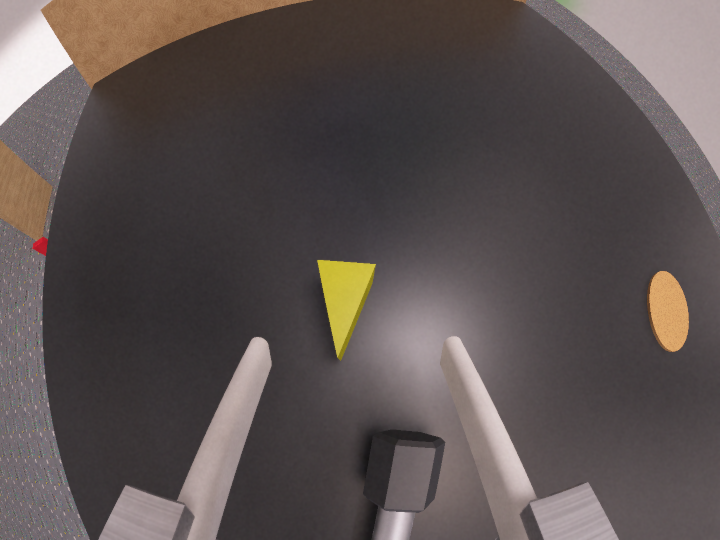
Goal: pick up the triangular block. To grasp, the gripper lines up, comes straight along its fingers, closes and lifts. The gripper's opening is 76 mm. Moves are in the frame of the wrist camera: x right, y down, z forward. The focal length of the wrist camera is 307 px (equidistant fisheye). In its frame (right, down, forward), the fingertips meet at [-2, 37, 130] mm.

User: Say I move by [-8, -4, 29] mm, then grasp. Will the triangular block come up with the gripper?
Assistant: No.

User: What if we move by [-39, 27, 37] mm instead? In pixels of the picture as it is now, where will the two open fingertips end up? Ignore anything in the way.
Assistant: [229, 376] and [354, 381]

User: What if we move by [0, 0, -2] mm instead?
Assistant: [269, 353] and [441, 353]
